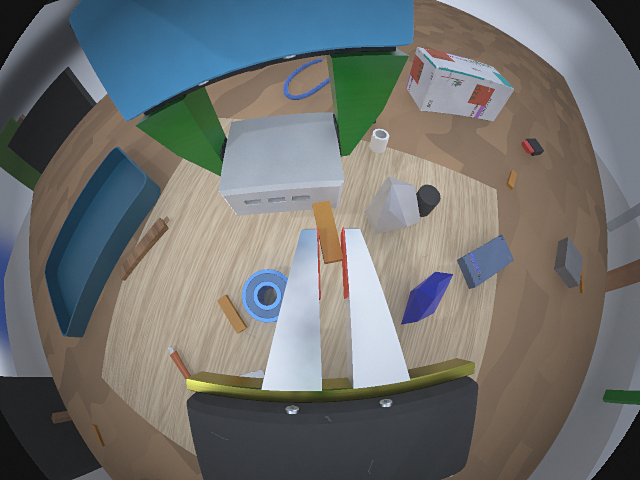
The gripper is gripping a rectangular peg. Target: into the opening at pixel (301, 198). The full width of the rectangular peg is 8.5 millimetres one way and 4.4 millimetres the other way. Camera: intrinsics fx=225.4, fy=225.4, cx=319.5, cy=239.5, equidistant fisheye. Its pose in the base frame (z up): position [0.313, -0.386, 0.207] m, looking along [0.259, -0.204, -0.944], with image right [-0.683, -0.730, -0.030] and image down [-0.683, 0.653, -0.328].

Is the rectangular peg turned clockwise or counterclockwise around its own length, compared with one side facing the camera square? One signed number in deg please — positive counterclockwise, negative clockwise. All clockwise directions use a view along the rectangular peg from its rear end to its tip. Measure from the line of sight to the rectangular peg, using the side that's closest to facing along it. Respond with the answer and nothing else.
-7
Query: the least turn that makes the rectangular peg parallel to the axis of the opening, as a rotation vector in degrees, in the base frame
[0, 0, -7]
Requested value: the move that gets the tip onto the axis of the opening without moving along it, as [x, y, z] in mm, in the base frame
[6.0, 7.5, 0.1]
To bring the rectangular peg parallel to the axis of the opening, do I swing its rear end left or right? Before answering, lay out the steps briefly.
Tip at (321, 203)
20 mm back along its center line: (329, 242)
If it were straight, that would be at (324, 242)
The difference has a component of 5.0 px right
At about 2.17 px/mm, that's 5.0 / 2.17 = 2.3 mm
Its rear end leans asin(2.3 / 20) = 7° that way, so its tip points left
So: left
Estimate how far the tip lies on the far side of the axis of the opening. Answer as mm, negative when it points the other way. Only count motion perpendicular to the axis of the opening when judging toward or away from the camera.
-0.2
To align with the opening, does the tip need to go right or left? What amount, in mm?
left, 9.6 mm
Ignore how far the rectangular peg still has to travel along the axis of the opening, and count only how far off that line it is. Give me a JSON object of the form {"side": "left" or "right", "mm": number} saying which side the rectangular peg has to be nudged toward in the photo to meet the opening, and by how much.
{"side": "left", "mm": 9.6}
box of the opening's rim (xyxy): [292, 195, 310, 201]
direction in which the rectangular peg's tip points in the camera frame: [-0.19, -0.93, 0.30]
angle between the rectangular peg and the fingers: 9°
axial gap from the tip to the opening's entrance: 4.1 mm
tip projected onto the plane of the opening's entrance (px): (320, 196)
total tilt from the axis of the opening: 7°
